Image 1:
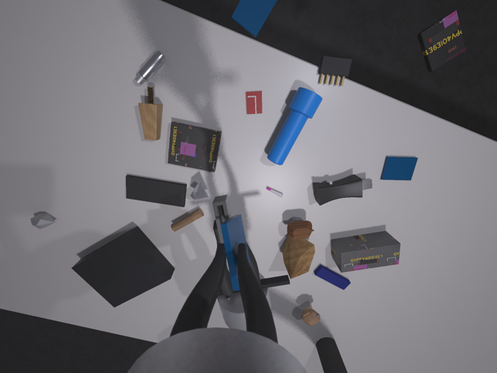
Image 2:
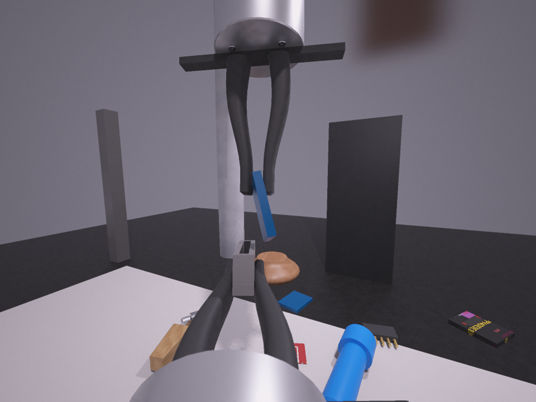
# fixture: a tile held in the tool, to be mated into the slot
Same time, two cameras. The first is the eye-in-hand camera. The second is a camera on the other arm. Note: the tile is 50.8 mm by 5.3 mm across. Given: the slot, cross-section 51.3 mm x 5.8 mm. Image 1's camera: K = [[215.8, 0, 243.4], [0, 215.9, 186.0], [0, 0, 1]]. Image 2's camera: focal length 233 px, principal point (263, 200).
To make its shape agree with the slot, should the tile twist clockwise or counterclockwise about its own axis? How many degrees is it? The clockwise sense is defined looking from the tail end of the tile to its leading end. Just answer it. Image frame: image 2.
2° clockwise

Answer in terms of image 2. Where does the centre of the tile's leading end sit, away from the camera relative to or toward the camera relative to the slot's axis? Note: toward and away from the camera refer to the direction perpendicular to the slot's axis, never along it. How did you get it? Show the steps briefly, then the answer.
Image 2: leading end at (269, 239), slot at (245, 246)
Image 1: leading end at (243, 241), slot at (224, 231)
Let g be the gap along the axis, d the offset away from image 2's camera, and s the offset to the right in image 2
s ≈ 16.0 mm
In image 2 it looks 4.5 mm out along the axis: 0.99 g + 0.17 d - 0.01 s = 4.5
In image 1 it looks 6.2 mm out along the axis: 0.4 g - 0.86 d - 0.32 s = 6.2
Solving: g = 6.5 mm, d = -10.2 mm
Answer: toward

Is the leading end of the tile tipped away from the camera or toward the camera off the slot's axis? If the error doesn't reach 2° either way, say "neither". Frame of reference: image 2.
toward

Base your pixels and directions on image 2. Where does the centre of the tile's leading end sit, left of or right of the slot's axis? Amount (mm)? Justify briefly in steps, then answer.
Leading end at (269, 239), slot at (245, 246)
Gap along the axis ≈ 6.5 mm
Pushed straight in, it lands at (269, 249)
Its miss has a component of 23.1 px right
Scale that way ≈ 1.45 px/mm
Offset = 23.1 / 1.45 = 15.9 mm
Answer: 15.9 mm right

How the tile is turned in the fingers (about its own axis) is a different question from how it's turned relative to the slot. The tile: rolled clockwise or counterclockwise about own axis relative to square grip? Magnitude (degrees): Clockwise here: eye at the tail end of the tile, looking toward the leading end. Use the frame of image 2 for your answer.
11° counterclockwise
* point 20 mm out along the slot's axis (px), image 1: (223, 240)
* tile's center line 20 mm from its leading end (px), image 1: (237, 248)
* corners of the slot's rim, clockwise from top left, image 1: (216, 205), (222, 204), (232, 255), (226, 256)
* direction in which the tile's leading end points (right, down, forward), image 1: [0.25, -0.05, 0.97]
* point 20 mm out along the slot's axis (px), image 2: (246, 218)
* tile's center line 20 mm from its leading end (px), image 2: (262, 210)
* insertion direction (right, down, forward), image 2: [-0.01, 1.00, -0.02]
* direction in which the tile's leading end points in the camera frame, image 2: [0.23, 0.95, -0.21]
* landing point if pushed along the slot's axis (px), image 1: (243, 238)

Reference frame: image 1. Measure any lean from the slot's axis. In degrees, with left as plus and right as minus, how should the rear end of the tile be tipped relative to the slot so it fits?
-16°
